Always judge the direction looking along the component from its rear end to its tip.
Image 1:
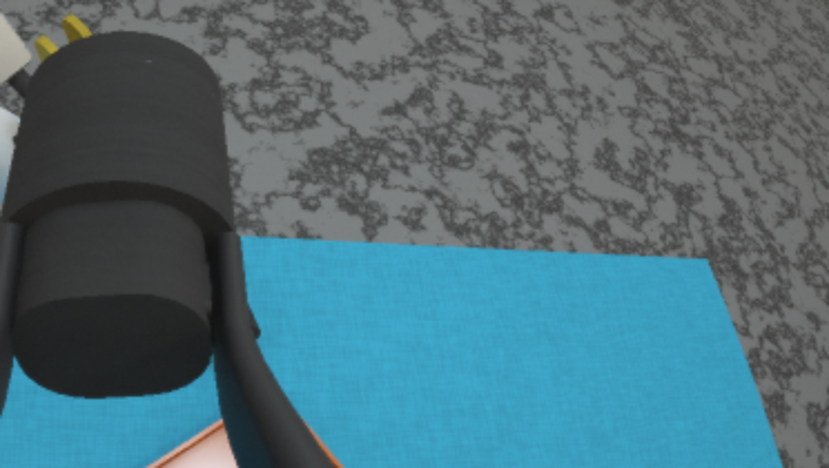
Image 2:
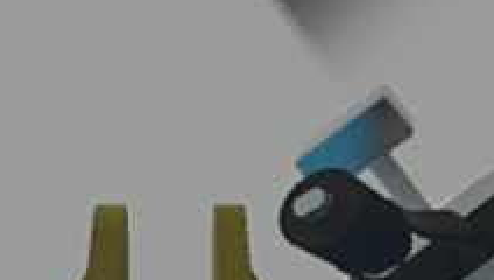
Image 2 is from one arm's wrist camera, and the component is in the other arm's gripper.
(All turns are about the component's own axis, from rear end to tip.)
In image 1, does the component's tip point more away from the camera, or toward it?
away

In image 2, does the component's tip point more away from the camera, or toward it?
toward

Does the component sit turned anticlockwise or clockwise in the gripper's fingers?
anticlockwise
